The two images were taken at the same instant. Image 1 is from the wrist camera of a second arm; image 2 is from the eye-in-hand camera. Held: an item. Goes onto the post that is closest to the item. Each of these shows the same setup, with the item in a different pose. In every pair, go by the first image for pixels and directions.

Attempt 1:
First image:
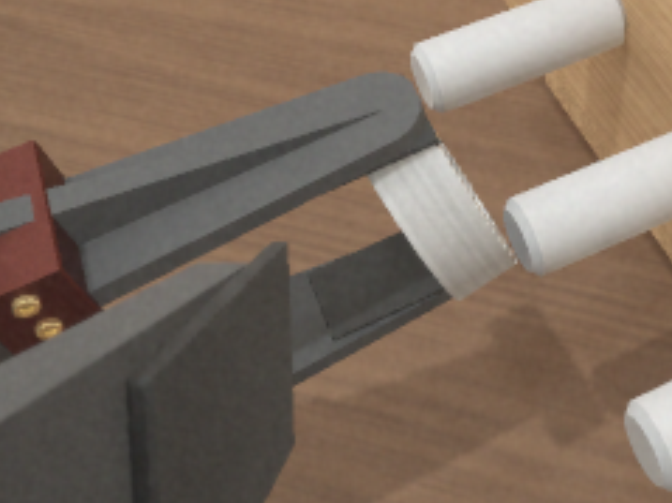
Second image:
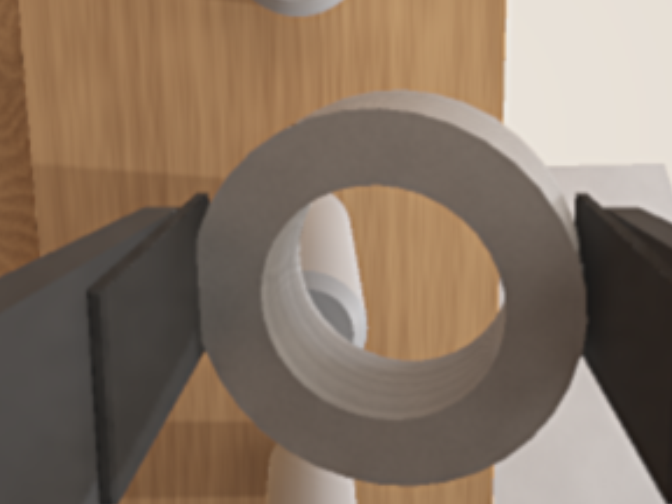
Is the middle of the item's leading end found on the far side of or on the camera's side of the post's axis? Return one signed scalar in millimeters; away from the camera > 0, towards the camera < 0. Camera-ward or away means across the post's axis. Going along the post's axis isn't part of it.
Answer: -3.0

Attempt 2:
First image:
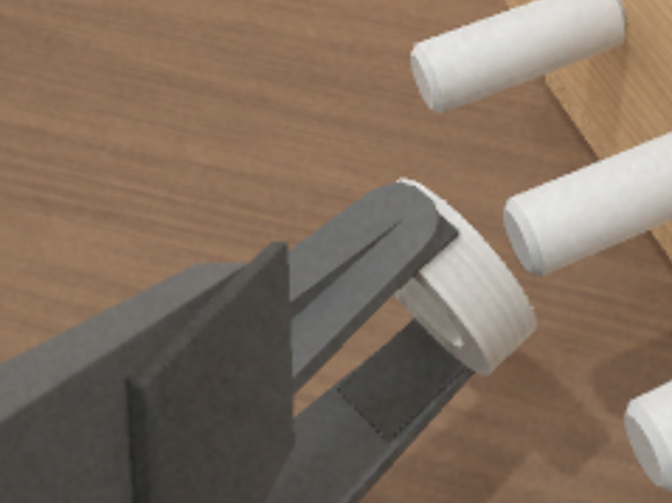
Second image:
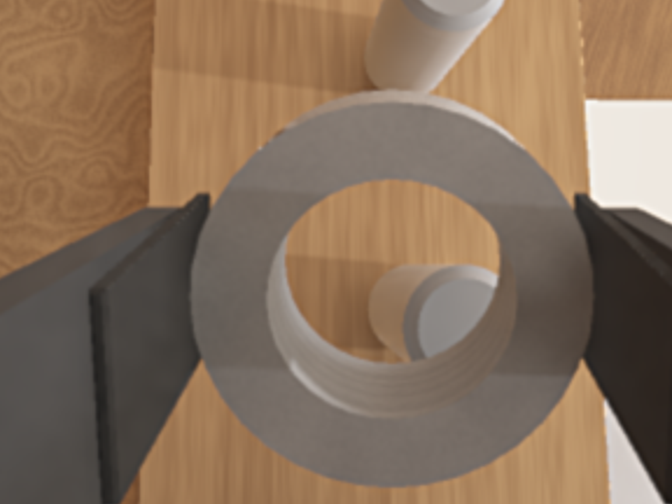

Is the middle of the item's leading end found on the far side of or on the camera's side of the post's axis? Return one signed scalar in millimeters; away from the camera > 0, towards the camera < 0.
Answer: 15.6
